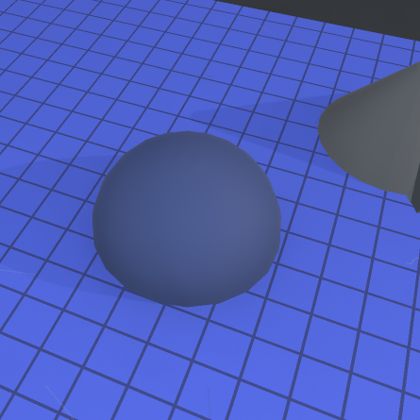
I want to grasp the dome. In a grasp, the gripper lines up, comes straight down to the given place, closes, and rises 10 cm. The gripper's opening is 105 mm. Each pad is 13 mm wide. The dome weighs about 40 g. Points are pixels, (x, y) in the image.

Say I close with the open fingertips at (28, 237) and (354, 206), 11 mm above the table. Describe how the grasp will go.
It's held firmly, and lifts cleanly.
